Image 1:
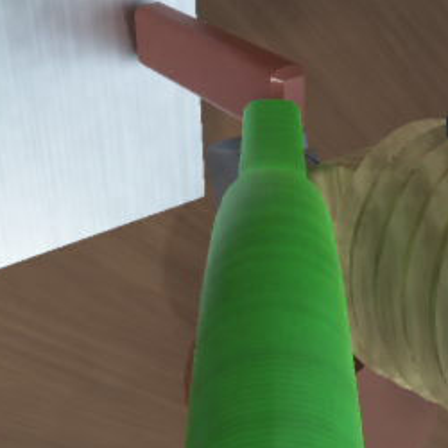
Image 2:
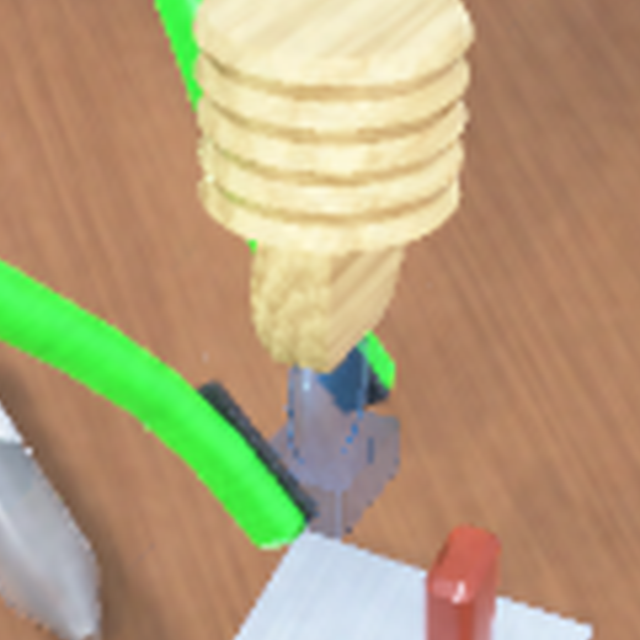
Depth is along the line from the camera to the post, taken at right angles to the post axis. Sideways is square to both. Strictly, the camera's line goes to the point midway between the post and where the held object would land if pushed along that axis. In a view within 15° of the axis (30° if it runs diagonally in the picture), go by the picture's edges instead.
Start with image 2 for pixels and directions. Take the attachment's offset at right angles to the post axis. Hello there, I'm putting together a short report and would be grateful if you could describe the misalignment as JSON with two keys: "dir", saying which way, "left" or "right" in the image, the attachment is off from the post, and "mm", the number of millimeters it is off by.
{"dir": "left", "mm": 22.3}

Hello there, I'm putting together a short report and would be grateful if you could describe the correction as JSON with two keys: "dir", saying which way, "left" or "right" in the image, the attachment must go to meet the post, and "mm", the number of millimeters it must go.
{"dir": "right", "mm": 22.3}

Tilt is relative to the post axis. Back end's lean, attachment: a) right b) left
a

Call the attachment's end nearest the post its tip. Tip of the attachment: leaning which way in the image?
Left

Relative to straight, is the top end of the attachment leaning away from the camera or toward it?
It leans 14 degrees away from the camera.

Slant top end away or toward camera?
toward

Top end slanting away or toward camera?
away

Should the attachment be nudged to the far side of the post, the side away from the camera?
No

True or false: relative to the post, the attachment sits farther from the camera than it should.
True

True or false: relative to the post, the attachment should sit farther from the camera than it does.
False
